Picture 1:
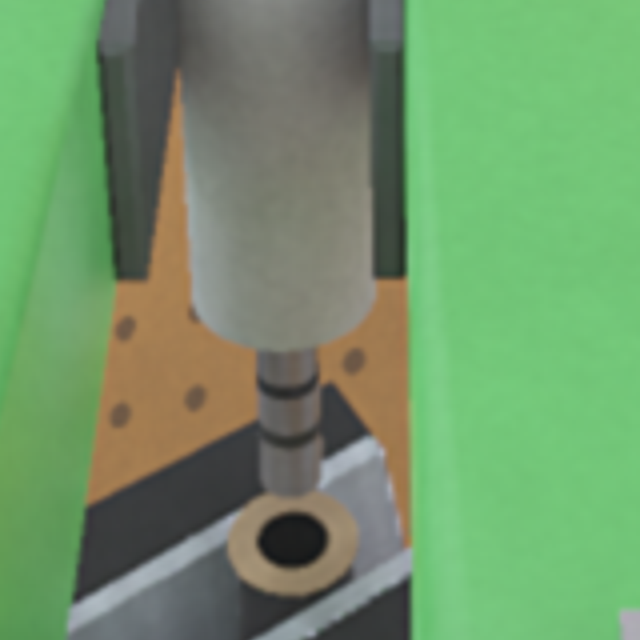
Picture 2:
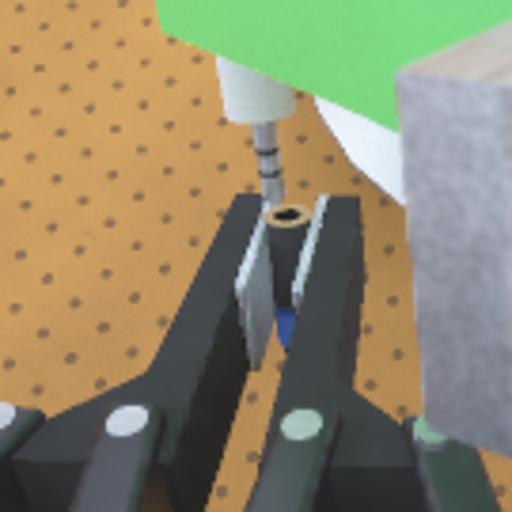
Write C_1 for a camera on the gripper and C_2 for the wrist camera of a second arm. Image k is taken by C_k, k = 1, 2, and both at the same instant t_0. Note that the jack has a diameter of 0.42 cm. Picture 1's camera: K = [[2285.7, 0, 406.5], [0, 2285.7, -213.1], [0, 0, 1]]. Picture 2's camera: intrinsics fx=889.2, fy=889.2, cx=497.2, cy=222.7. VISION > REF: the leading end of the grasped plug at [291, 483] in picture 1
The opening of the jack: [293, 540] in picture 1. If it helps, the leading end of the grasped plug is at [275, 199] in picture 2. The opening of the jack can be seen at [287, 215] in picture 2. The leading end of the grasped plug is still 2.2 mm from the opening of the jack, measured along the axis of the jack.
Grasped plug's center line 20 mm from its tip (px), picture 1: [281, 200]
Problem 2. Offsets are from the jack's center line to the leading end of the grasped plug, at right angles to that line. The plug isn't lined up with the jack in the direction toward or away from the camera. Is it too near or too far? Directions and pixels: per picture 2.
Too far
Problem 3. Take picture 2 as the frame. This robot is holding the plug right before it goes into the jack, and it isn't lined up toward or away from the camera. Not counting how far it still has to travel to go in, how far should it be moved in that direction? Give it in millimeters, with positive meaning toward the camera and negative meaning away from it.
+1 mm
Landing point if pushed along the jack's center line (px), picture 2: [276, 212]
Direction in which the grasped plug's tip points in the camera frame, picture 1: [0.00, 0.89, 0.45]
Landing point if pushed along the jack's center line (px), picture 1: [292, 509]
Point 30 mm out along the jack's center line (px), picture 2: [270, 22]
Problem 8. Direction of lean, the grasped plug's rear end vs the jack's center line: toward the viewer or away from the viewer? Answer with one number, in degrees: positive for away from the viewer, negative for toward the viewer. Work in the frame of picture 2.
3.3
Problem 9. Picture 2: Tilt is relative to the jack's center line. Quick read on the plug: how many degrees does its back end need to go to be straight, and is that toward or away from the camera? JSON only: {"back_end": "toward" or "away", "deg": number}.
{"back_end": "toward", "deg": 3.3}
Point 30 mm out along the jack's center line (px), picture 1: [273, 132]
